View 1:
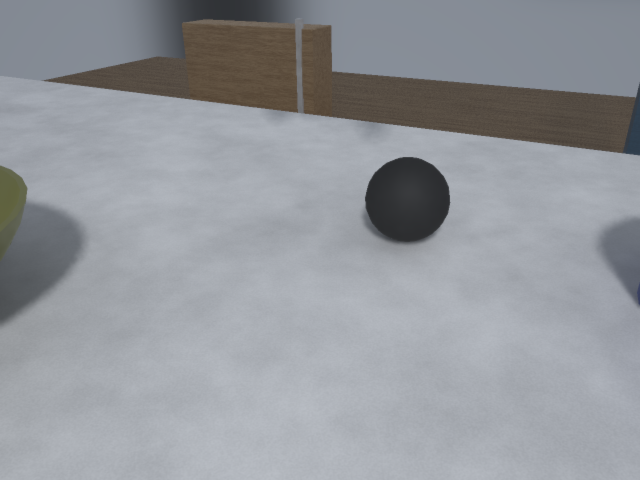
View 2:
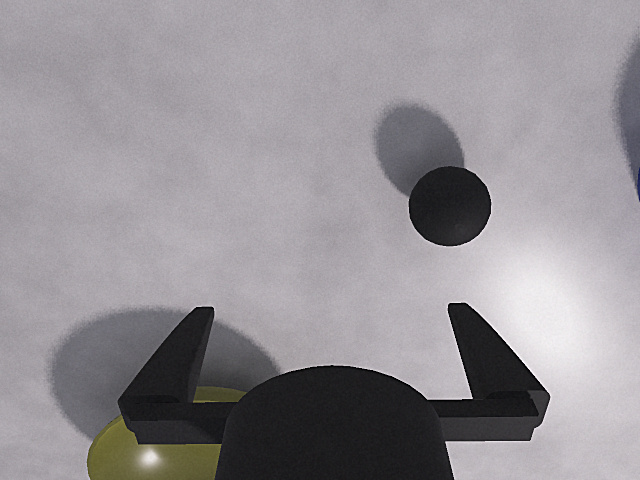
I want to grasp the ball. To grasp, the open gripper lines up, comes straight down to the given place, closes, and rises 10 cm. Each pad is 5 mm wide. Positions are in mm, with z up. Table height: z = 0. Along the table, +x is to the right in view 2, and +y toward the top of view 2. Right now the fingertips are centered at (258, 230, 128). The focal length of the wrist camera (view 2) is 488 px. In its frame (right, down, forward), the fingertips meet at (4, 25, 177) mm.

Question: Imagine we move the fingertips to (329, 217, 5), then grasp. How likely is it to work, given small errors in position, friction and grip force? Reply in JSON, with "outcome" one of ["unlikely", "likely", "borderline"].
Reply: {"outcome": "likely"}

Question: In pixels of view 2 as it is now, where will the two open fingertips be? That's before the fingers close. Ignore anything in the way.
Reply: (375, 193) and (520, 190)
